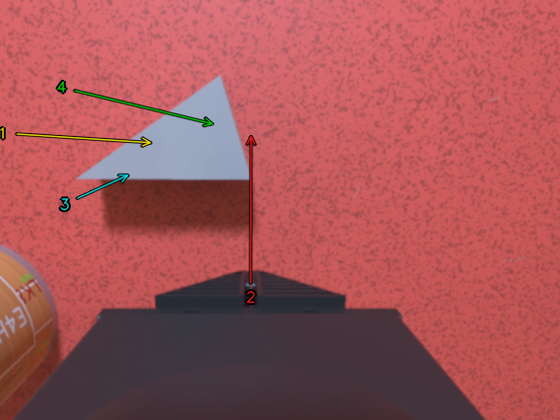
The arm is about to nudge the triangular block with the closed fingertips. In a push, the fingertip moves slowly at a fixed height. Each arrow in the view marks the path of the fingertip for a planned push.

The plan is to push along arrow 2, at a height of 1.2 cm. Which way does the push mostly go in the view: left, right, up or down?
up

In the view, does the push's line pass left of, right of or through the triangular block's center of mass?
Right of it

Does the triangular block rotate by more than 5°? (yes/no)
yes
